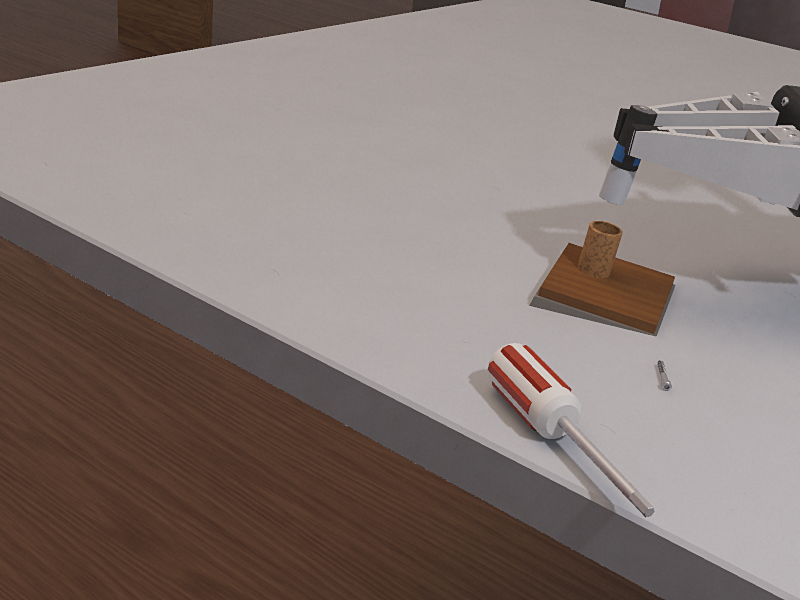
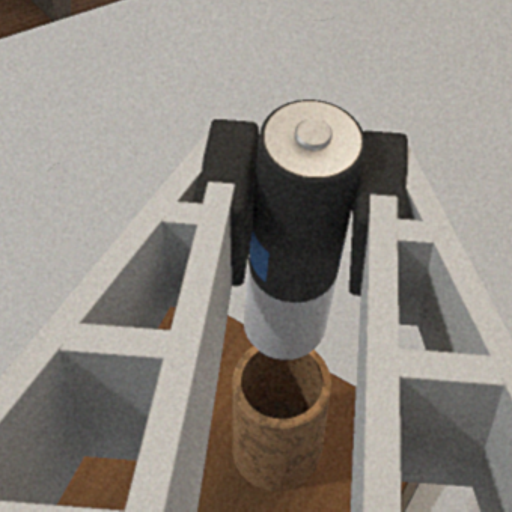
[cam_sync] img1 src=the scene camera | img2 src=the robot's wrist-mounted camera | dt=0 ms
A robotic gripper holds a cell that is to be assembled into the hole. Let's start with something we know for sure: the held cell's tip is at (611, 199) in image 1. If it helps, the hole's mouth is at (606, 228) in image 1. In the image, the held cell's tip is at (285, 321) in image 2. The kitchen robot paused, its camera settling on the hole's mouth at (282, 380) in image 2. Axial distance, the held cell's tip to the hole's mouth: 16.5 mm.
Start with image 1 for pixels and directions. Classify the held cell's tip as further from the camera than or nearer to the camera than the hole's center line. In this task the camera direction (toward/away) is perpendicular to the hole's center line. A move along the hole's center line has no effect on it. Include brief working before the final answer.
Image 1: leading end at (611, 199), hole at (606, 228)
Image 2: leading end at (285, 321), hole at (282, 380)
Let g be the gap along the axis, d the offset away from image 1's camera, and s the offset to the right in image 1
s ≈ -1.5 mm
In image 1 it looks 15.0 mm out along the axis: 0.93 g + 0.37 d = 15.0
In image 2 it looks -0.2 mm across the axis (right is positive): 0.92 d - 0.4 s = -0.2
Solving: g = 16.5 mm, d = -0.9 mm
Answer: Nearer
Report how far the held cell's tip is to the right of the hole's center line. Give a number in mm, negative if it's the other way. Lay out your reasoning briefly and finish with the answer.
Leading end at (611, 199), hole at (606, 228)
Gap along the axis ≈ 16.5 mm
Pushed straight in, it lands at (603, 227)
Its miss has a component of 2.8 px to the left
Scale that way ≈ 1.91 px/mm
Offset = 2.8 / 1.91 = 1.5 mm
Answer: -1.5
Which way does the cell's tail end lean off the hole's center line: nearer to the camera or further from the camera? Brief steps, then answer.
If it were straight, the cell would be seen about 70° from end-on
It's seen about 74° from end-on
Its tail end leans 74 - 70 = 4° further from the camera, so its leading end points nearer to the camera
Answer: Further
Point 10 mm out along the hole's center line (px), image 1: (611, 211)
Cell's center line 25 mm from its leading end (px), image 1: (627, 155)
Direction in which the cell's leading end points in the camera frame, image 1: [-0.25, 0.87, 0.41]
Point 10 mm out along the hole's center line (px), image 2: (284, 350)
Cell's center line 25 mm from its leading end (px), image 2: (297, 241)
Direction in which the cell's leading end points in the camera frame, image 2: [-0.11, 0.68, 0.72]
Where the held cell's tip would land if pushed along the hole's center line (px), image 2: (281, 372)
